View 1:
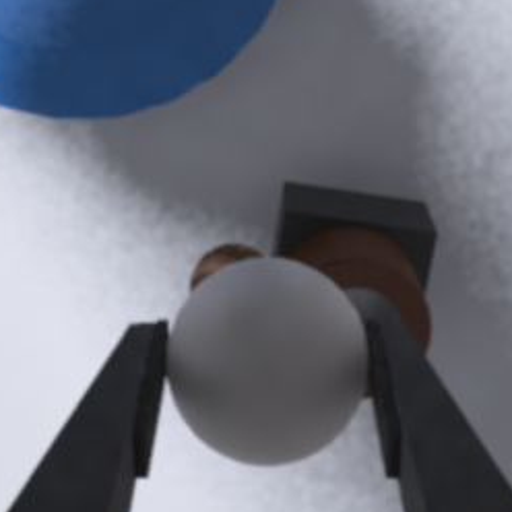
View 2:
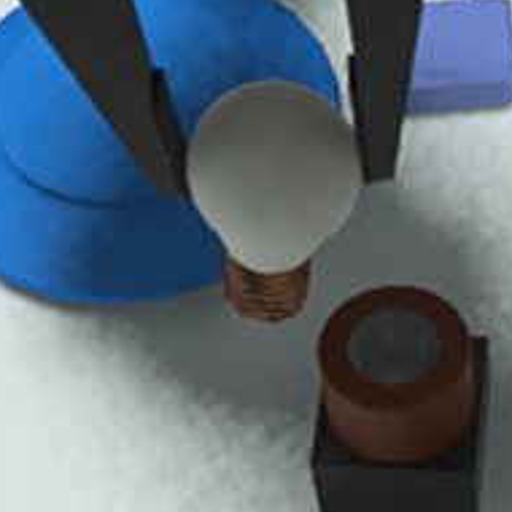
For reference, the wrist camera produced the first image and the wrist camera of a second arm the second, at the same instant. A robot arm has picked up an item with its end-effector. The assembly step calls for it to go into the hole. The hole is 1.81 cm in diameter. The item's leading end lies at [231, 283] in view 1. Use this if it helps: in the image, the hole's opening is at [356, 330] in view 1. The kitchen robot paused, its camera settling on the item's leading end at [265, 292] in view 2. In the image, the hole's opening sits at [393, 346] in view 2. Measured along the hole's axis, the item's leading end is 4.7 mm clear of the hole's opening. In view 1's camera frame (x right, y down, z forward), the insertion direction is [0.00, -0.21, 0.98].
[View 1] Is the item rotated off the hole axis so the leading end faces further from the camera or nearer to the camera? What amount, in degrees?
1° further

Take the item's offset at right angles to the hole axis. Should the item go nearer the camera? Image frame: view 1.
No

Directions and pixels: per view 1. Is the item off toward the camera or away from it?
toward

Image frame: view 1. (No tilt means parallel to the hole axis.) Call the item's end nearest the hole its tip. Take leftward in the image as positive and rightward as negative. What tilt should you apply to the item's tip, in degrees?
-11°

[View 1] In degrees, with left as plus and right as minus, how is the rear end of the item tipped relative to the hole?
-11°

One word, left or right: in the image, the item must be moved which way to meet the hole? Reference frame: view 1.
right

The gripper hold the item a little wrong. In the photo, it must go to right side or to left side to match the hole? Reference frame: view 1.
Right side
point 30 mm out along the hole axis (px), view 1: [372, 405]
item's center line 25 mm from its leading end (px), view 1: [254, 332]
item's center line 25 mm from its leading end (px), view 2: [271, 209]
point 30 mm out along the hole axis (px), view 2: [381, 253]
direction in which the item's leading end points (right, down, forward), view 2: [-0.17, 0.57, 0.80]
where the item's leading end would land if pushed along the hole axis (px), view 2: [268, 306]
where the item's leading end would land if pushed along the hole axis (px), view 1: [232, 274]

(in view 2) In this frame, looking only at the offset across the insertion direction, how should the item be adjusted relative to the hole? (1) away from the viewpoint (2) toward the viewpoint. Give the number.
2

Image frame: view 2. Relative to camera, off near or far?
Far

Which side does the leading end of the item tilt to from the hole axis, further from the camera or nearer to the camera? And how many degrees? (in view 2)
1° nearer

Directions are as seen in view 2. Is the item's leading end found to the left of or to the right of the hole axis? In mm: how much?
22.9 mm left

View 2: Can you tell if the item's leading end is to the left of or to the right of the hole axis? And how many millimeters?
22.9 mm left
